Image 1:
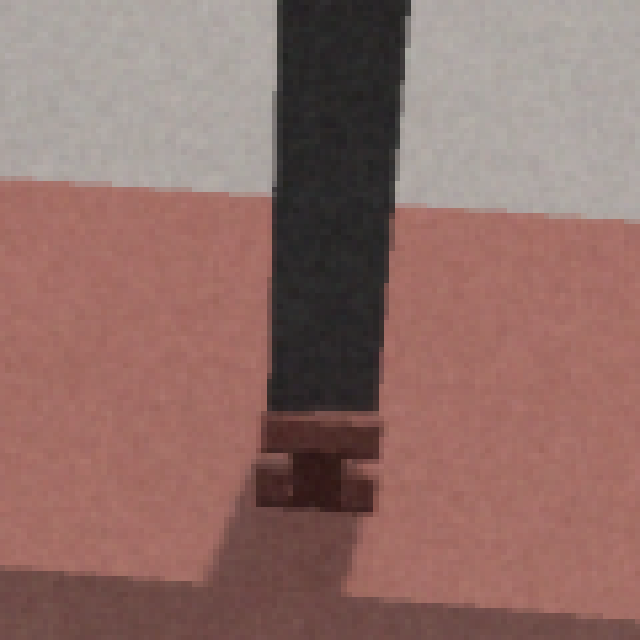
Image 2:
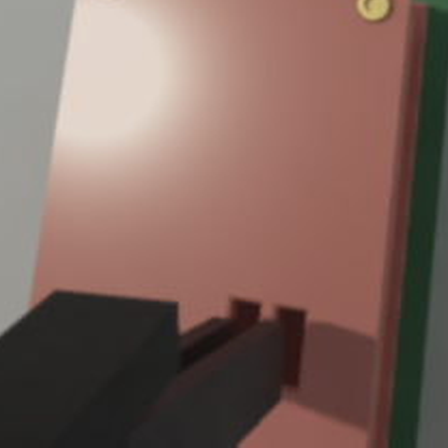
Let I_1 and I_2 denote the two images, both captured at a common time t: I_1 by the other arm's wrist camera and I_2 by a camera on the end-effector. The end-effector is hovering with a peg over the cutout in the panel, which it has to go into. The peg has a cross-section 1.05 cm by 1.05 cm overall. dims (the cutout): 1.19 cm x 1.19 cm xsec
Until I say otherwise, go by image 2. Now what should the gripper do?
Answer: Twist the peg 5° clockwise, as seen from its tail end. Then push it straight in.

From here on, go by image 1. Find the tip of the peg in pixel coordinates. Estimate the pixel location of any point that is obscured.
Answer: x=322, y=377

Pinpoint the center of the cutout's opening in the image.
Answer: x=317, y=462

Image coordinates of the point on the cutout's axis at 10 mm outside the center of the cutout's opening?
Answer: x=321, y=391

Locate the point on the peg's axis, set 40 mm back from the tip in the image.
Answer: x=340, y=35

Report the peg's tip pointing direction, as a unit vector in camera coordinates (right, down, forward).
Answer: [0.03, 0.59, 0.80]

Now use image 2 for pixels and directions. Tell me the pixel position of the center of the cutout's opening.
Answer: x=263, y=345

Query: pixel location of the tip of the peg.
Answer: x=247, y=357

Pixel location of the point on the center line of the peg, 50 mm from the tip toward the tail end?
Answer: x=149, y=431

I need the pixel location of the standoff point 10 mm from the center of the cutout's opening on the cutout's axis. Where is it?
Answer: x=250, y=355

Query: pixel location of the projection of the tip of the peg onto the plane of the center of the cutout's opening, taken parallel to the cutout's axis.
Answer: x=263, y=345

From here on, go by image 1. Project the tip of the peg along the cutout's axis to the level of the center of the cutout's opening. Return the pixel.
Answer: x=317, y=461
